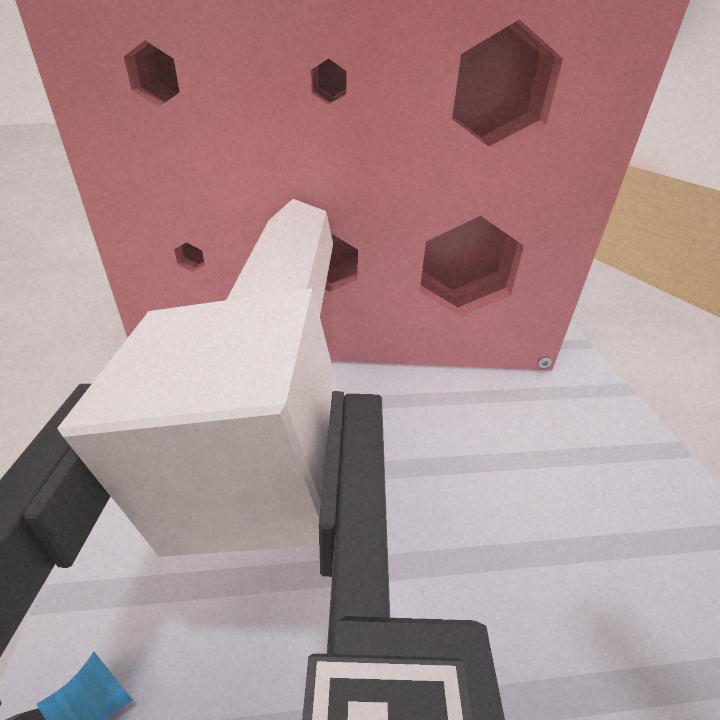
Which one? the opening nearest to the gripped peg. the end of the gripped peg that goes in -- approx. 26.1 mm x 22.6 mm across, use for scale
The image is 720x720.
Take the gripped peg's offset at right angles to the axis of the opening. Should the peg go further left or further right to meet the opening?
right
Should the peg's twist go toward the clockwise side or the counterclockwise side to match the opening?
clockwise
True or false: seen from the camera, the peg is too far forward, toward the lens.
True
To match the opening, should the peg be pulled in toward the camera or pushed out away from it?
Pushed out
